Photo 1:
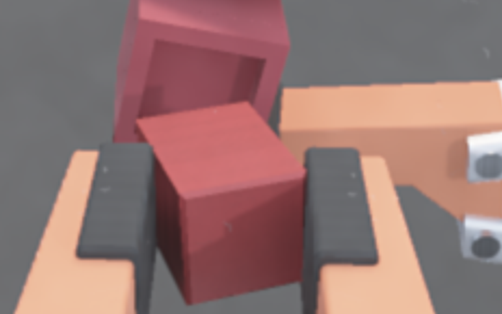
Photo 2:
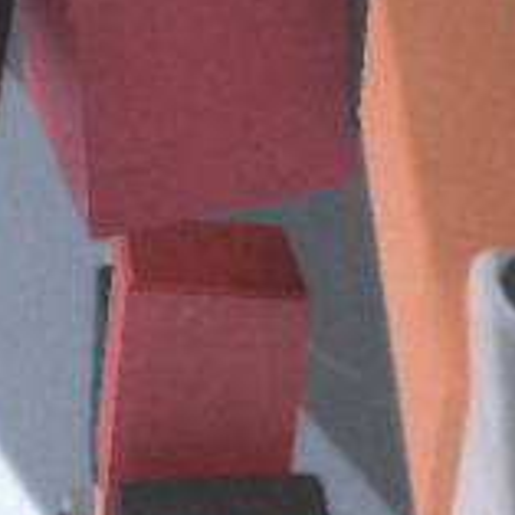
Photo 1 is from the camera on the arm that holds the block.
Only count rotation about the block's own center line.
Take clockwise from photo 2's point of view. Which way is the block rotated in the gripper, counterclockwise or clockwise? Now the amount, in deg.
3° clockwise
